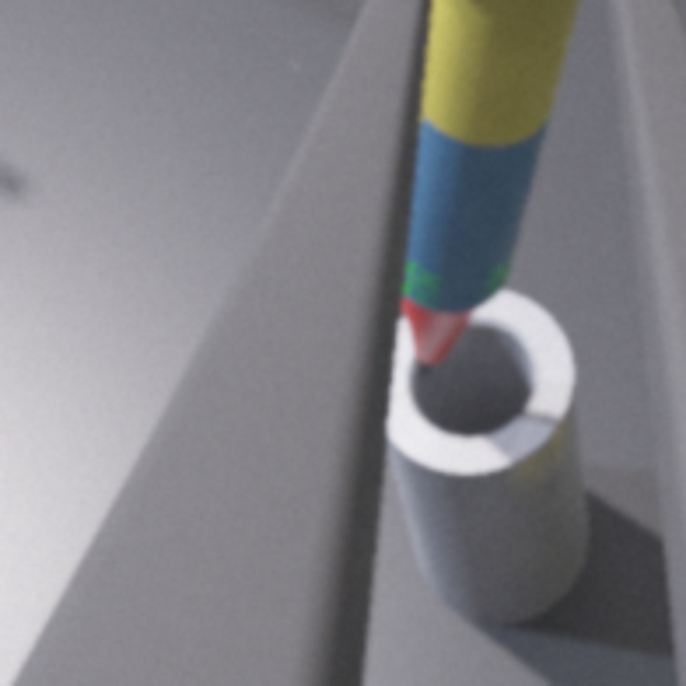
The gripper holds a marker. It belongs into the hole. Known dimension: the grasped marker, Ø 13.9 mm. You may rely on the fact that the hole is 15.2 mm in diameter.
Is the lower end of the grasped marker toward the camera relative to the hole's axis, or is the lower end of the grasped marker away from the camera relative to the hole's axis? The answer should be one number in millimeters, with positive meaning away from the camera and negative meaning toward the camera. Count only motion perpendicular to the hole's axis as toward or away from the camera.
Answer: -0.3
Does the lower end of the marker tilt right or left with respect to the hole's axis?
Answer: Left
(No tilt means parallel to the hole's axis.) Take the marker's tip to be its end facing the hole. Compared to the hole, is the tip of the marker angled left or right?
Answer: Left.
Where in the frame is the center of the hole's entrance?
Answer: [472, 376]
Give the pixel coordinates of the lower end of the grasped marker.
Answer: [423, 374]
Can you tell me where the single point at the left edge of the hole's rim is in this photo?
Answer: [411, 391]
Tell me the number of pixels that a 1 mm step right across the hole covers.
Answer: 8.3
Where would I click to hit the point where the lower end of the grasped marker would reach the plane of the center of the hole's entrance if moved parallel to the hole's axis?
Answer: [427, 389]
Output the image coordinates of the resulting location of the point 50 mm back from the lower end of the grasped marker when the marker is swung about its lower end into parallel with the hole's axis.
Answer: [363, 109]
